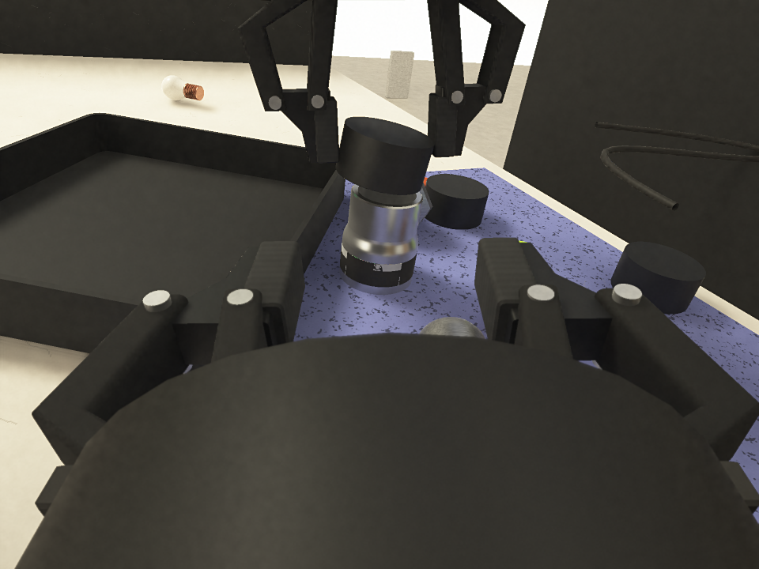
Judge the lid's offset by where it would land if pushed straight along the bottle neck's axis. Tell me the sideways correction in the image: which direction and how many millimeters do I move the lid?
Right, 4 mm
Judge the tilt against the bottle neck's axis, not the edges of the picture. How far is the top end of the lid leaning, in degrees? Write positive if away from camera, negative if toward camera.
+3°
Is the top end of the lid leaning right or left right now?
Right
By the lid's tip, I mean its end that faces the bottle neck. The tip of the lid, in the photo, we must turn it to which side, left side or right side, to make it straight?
right
